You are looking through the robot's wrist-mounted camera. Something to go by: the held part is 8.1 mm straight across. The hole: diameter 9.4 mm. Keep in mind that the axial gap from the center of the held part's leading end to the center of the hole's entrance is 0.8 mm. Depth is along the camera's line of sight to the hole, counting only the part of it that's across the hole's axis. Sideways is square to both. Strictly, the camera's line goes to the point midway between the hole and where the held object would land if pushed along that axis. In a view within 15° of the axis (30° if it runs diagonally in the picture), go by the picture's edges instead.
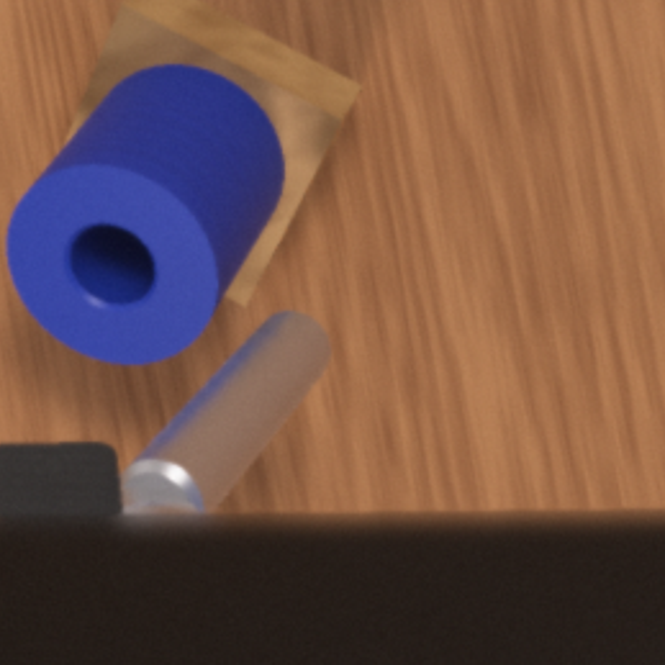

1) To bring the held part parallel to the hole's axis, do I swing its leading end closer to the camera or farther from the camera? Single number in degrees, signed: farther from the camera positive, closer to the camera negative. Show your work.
If it were straight, the held part would be seen about 34° from end-on
It's seen about 24° from end-on
Its back end leans 34 - 24 = 10° closer to the camera, so its leading end points farther from the camera
=> -10

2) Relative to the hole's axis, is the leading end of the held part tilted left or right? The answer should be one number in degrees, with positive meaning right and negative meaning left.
+6
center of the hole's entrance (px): (110, 267)
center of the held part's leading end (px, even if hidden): (294, 346)
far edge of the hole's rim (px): (92, 299)
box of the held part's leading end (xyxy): [264, 316, 325, 375]
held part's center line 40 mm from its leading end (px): (166, 494)
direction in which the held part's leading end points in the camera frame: [0.36, -0.38, 0.85]
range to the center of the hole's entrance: 20.5 cm
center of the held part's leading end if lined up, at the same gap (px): (107, 271)
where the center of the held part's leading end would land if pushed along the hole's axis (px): (296, 342)
